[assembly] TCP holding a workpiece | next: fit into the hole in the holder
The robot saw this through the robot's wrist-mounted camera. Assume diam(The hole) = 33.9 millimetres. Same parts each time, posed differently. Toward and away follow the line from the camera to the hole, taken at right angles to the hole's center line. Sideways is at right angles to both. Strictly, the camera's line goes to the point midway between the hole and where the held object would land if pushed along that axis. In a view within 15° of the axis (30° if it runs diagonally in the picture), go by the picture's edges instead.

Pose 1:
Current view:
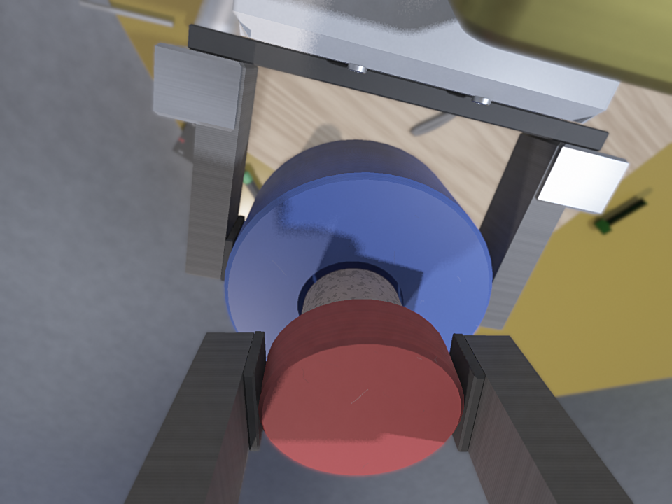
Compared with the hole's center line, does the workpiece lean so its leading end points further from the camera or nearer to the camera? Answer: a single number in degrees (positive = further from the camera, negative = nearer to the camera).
0
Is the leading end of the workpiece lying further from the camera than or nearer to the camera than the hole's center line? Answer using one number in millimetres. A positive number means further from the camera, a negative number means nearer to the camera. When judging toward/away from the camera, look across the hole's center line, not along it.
0
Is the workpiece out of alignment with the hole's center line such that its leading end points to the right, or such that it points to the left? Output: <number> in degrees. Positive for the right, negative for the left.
0
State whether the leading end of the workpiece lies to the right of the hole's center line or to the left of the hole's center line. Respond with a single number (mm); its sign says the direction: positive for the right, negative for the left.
0
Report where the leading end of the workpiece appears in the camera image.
[351, 309]

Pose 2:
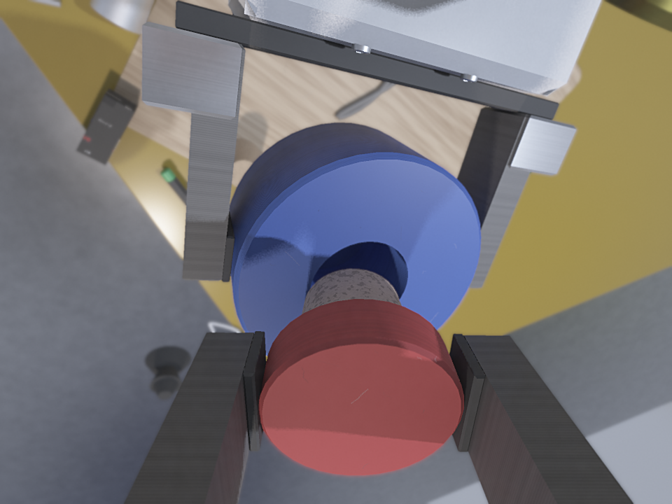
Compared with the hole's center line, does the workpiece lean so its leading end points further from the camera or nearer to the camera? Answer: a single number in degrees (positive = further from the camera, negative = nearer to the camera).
8
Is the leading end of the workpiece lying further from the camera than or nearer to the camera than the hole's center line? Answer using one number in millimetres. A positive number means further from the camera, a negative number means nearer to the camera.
2
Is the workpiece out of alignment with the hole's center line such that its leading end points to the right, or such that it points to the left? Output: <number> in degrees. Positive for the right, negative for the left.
13
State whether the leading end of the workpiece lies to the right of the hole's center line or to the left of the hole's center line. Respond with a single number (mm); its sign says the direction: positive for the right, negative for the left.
-6
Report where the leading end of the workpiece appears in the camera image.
[351, 309]

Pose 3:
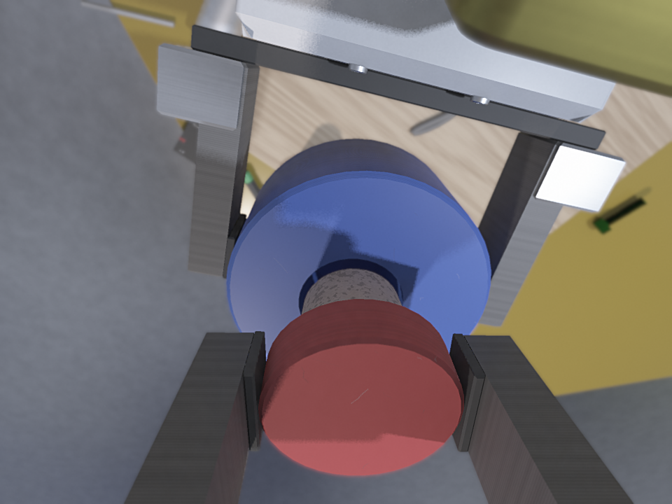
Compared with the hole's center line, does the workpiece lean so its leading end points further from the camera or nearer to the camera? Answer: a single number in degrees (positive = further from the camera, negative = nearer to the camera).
0
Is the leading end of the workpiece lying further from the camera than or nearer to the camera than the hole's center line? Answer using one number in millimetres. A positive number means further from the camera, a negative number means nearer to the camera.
0
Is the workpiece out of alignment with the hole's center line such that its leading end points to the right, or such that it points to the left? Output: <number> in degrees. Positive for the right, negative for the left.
0
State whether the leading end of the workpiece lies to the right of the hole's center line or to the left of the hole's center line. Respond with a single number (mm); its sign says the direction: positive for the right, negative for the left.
0
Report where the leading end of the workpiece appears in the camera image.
[351, 309]

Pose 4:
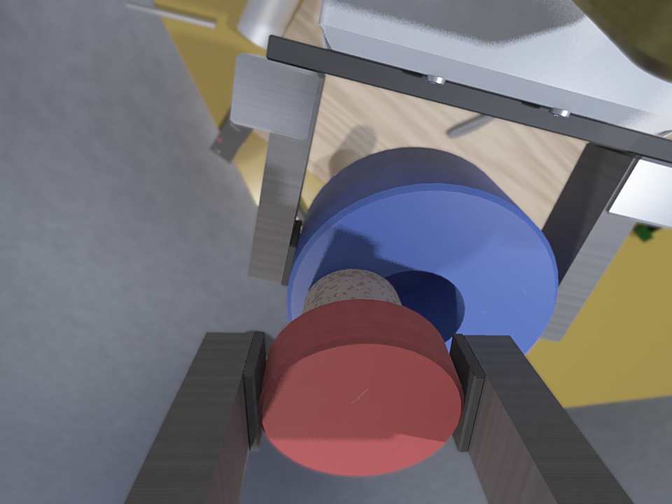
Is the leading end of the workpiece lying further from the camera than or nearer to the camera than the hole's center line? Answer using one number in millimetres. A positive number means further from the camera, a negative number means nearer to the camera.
-5
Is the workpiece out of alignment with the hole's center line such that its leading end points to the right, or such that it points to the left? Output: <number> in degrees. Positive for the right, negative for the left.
-3
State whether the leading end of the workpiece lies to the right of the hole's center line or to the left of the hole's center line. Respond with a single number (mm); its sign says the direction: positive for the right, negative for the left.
-18
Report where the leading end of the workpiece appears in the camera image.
[351, 309]
